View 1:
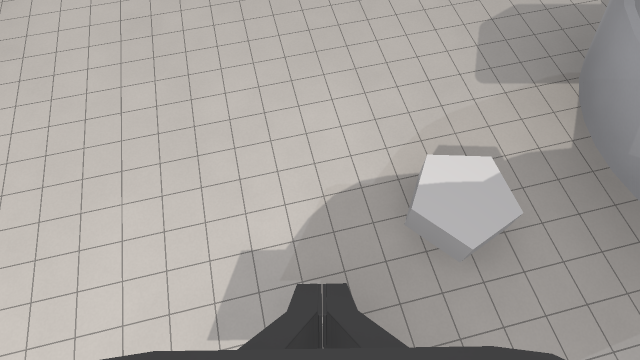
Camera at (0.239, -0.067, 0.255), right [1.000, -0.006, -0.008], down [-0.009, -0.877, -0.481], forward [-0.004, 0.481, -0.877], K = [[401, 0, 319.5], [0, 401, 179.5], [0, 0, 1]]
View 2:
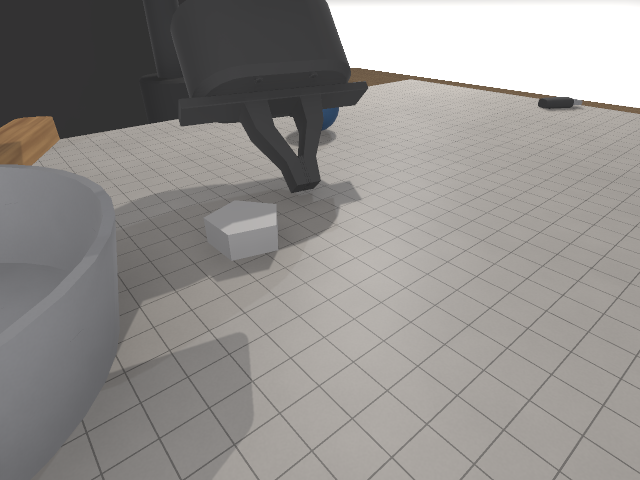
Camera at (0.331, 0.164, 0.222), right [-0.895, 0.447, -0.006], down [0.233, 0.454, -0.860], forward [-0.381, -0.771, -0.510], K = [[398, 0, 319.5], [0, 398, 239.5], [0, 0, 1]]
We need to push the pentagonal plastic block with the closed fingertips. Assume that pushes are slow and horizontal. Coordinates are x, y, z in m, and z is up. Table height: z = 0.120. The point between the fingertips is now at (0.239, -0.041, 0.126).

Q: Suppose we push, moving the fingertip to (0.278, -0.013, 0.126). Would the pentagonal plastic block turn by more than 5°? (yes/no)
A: no
